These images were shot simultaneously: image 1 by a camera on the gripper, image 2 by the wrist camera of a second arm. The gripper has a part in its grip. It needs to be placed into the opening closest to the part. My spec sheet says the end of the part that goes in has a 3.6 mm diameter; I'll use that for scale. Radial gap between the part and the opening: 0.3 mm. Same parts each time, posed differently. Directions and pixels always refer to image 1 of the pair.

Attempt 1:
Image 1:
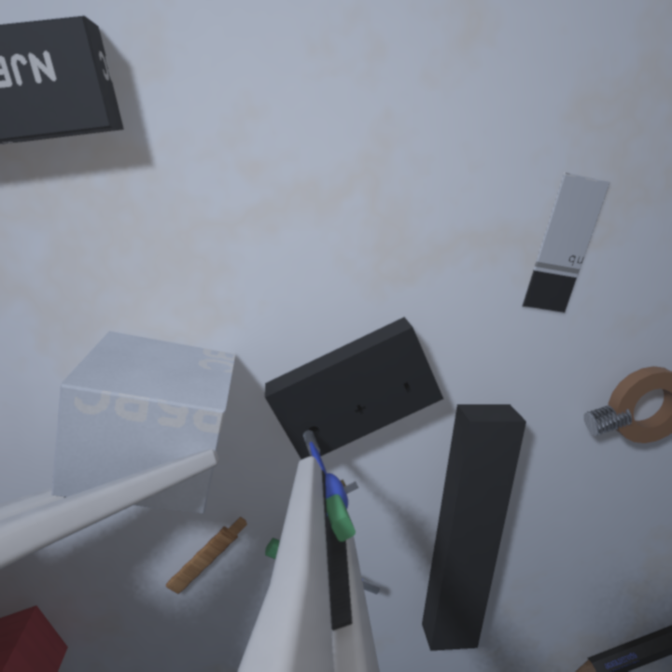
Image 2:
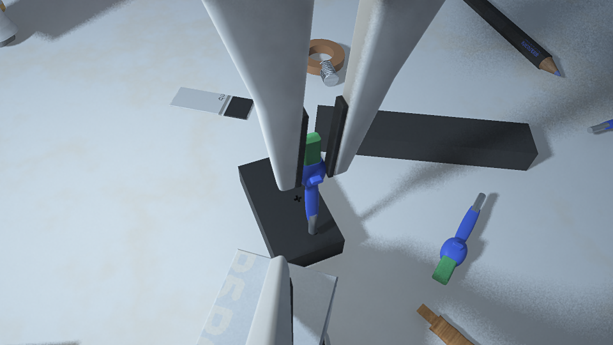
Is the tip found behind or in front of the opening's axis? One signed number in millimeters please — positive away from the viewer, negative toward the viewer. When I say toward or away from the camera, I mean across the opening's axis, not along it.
-0.7
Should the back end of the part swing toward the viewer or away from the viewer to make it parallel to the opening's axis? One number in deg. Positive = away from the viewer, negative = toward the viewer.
2.6
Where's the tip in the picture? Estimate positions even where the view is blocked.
(308, 434)
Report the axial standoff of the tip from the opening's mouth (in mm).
3.0 mm

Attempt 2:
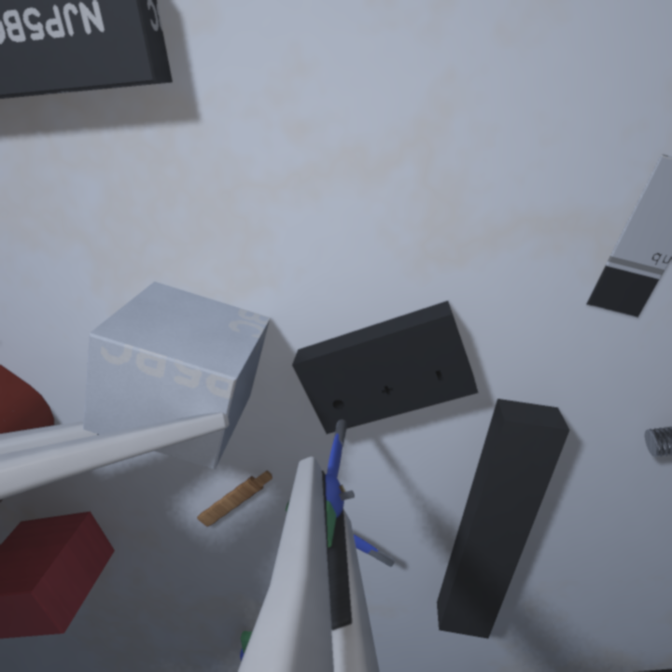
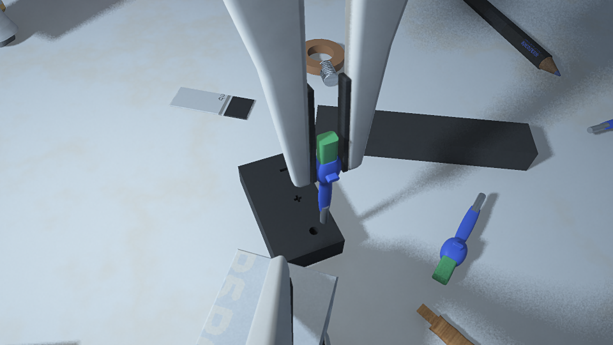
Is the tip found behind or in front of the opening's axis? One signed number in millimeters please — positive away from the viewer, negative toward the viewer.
3.8
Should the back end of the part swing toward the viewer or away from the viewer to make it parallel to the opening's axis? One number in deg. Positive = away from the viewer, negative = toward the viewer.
2.1
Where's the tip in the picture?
(342, 423)
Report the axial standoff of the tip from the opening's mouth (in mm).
5.3 mm

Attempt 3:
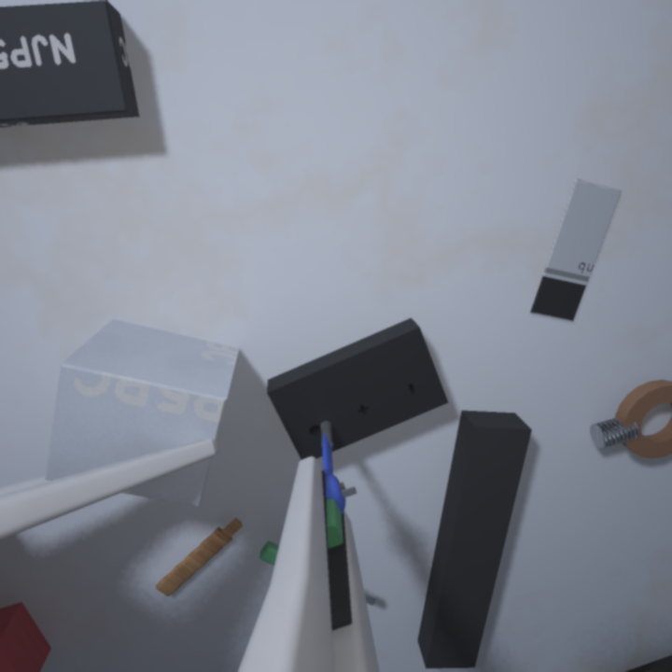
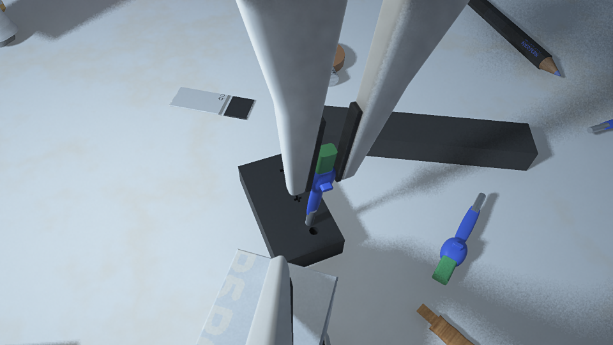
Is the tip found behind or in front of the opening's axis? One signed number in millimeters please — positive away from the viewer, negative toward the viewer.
-1.4
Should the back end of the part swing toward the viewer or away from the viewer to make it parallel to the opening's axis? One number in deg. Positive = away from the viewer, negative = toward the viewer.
-4.2
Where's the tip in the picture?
(326, 425)
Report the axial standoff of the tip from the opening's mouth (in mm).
0.3 mm

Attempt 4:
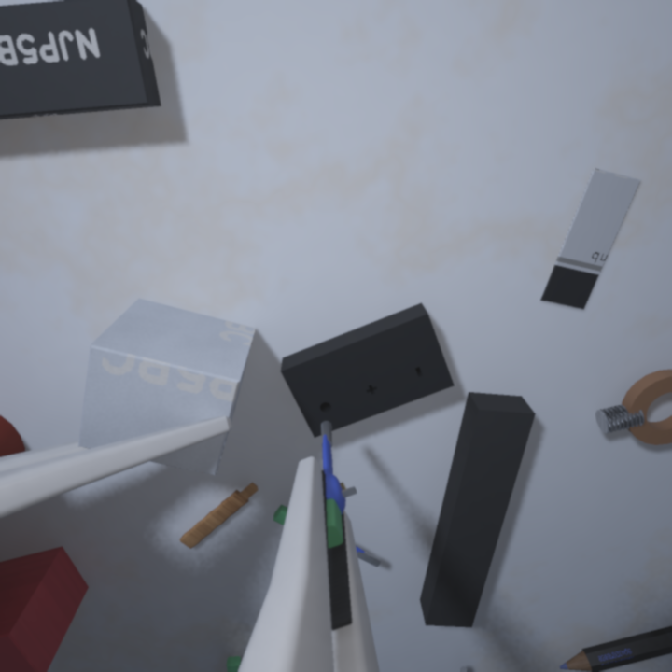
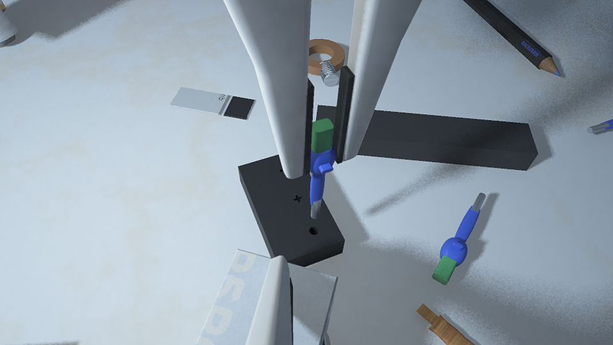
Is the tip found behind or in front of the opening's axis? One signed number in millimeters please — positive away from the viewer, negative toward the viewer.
0.0
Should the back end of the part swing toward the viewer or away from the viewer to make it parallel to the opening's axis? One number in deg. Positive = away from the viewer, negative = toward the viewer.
0.0
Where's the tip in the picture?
(326, 425)
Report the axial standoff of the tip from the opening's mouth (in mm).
12.1 mm
